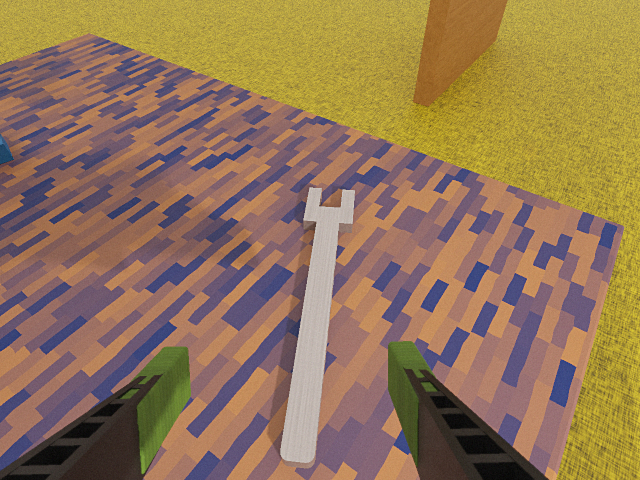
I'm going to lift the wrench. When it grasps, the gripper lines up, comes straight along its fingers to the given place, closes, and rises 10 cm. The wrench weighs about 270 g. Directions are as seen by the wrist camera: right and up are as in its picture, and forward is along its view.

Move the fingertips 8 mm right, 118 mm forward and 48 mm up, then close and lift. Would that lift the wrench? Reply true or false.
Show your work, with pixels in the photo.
Open fingertips: (263, 233) and (369, 231)
Their height above the table: 34 mm
Way in: clear.
Between the pads: nothing. They close 24 mm to the side of it.
Answer: false

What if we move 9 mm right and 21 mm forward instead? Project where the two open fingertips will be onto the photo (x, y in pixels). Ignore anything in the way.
(231, 354) and (402, 350)

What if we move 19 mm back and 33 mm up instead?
(168, 278) and (399, 273)
